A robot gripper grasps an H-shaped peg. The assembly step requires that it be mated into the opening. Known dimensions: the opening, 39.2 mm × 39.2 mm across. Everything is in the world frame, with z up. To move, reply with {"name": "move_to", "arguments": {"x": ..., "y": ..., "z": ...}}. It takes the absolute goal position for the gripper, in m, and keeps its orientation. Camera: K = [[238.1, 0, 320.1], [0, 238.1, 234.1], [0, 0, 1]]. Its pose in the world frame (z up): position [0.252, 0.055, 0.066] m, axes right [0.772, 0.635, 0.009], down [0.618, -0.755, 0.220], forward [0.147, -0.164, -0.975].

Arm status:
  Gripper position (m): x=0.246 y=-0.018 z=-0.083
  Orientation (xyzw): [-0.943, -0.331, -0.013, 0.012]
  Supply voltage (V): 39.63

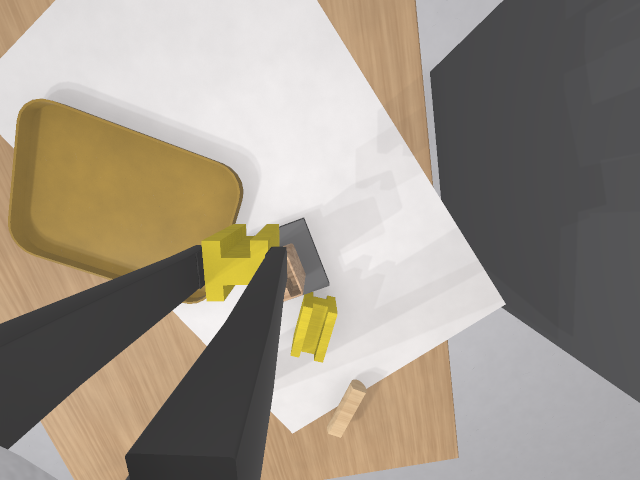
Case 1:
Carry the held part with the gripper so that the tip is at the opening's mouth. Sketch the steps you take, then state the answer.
Now at x=0.246 y=-0.018 z=-0.083
Move by x=0.035 y=-0.024 z=-0.014
x: 0.246 + 0.035 = 0.281
y: -0.018 - 0.024 = -0.042
z: -0.083 - 0.014 = -0.097
=> {"name": "move_to", "arguments": {"x": 0.281, "y": -0.042, "z": -0.097}}
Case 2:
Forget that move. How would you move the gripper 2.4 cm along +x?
{"name": "move_to", "arguments": {"x": 0.270, "y": -0.018, "z": -0.083}}
